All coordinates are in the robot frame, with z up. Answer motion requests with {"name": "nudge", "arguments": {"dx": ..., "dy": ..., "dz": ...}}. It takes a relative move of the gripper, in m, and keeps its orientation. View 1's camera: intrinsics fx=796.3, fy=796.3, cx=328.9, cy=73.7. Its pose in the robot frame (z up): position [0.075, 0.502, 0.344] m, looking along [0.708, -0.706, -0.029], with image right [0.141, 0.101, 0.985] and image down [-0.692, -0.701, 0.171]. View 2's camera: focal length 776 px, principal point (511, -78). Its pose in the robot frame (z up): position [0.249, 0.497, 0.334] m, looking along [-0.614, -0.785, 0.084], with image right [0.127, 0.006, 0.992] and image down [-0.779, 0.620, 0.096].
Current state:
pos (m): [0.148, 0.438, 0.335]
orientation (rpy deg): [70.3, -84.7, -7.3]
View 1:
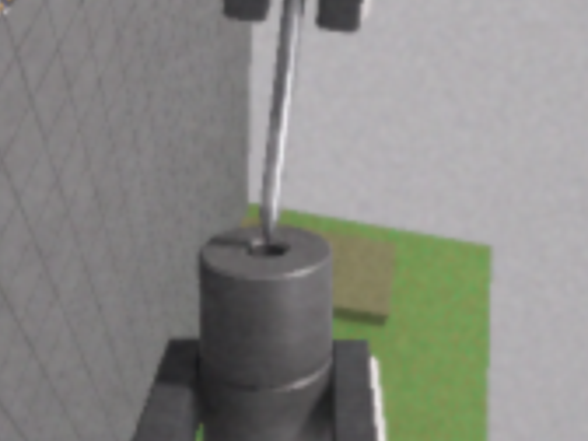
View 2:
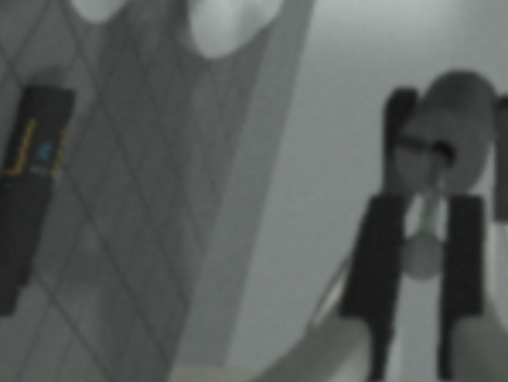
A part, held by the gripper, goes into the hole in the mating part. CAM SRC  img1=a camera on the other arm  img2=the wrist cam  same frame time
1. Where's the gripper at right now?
[0.148, 0.438, 0.335]
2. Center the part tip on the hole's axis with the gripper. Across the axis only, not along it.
{"name": "nudge", "arguments": {"dx": -0.001, "dy": 0.000, "dz": 0.000}}
